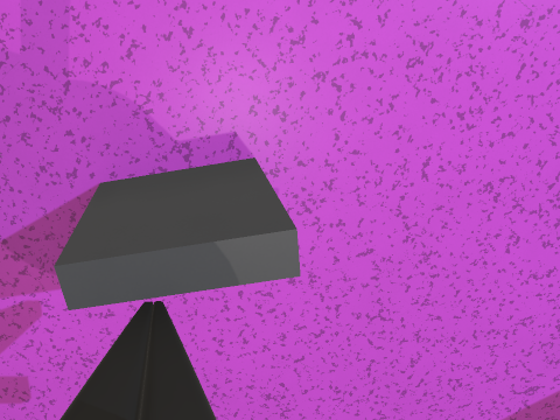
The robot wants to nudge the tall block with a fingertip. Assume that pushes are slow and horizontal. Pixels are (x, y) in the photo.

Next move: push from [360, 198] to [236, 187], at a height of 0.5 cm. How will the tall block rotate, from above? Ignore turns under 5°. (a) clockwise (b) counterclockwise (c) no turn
c
